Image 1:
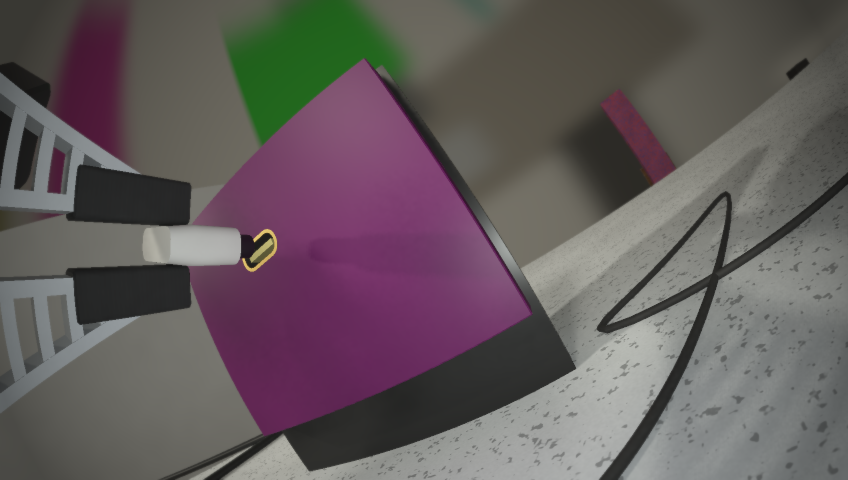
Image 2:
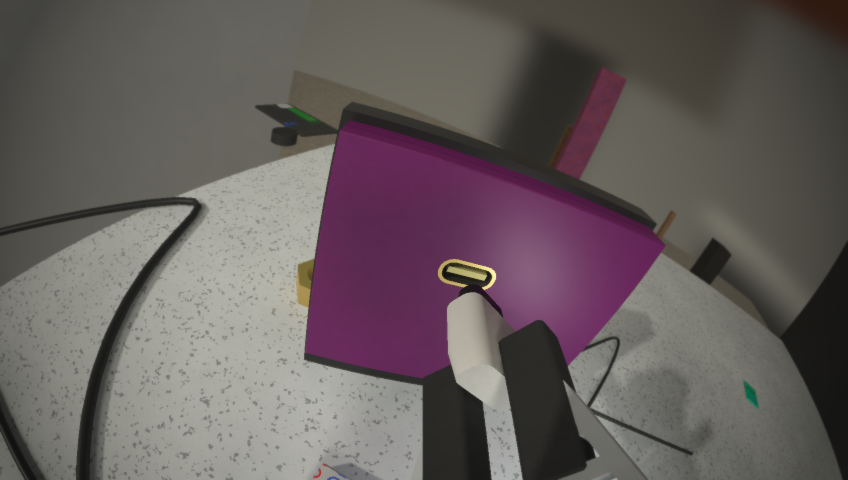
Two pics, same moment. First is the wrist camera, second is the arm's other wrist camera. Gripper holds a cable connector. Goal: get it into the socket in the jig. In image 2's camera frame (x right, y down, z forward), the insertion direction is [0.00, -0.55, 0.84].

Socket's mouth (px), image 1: (258, 250)
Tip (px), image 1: (239, 246)
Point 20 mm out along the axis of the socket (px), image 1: (208, 251)
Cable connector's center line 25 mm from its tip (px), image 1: (160, 244)
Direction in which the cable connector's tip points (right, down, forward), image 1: [0.34, 0.03, 0.94]
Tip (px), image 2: (480, 303)
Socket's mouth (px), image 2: (467, 275)
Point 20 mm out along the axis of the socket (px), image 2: (476, 330)
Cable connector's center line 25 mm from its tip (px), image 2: (492, 383)
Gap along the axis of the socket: 10.4 mm
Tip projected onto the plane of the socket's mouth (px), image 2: (475, 277)
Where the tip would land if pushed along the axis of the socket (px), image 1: (263, 246)

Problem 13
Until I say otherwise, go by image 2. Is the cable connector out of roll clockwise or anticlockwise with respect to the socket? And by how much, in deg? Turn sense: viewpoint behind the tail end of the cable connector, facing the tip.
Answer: Clockwise, 32°

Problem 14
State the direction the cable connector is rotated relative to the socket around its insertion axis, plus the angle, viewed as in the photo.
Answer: clockwise, 32°

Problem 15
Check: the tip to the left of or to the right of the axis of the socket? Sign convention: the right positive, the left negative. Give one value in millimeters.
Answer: 2.2

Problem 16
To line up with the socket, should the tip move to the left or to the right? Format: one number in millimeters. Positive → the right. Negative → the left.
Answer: -2.2

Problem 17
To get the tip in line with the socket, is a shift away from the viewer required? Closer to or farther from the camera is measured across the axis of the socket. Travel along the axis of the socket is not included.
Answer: No

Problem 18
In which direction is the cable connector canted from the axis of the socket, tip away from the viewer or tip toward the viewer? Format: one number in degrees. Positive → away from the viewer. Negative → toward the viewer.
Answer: 4

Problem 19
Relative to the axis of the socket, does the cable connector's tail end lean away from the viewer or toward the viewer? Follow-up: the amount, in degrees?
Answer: Toward, 4°

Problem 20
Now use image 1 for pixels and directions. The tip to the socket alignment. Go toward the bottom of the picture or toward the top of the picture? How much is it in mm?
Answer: Down, 1.3 mm

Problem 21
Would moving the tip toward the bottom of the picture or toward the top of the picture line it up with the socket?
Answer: Down

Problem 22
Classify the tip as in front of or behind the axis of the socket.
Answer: In front
